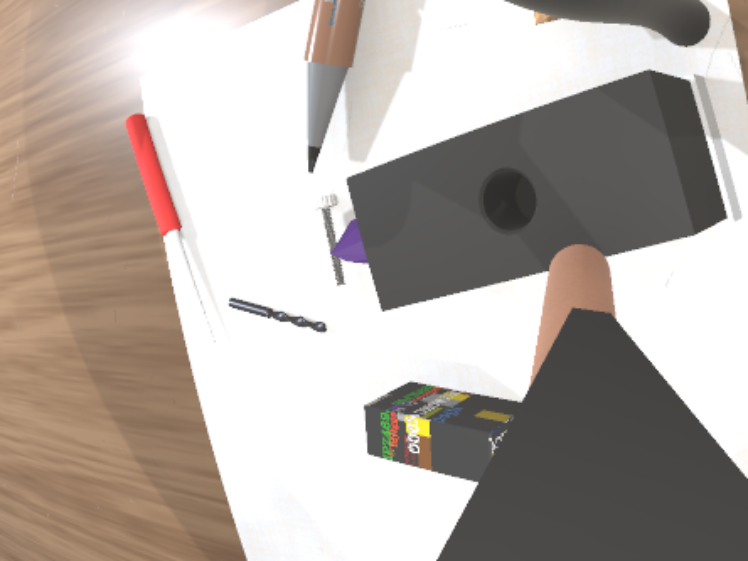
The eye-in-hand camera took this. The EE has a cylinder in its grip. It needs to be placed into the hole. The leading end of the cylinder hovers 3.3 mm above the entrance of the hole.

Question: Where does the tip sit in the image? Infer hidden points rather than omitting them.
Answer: [579, 272]

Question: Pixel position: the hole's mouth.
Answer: [507, 201]

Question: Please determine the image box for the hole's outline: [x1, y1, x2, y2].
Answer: [481, 171, 534, 231]

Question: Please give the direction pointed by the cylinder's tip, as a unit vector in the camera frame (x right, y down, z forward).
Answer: [0.02, -0.25, 0.97]

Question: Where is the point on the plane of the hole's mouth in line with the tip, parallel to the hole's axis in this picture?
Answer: [585, 269]

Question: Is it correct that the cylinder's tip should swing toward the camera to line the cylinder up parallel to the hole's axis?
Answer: yes

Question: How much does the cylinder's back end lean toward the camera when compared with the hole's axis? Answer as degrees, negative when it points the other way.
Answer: 20

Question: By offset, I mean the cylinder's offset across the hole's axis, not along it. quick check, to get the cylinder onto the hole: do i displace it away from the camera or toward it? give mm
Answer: away from the camera, 14.5 mm

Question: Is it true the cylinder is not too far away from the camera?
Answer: Yes

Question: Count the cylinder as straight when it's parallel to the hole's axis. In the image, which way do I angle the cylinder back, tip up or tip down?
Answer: Tip down

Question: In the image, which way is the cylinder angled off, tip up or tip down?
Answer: Tip up

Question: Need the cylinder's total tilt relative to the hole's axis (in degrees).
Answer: 23
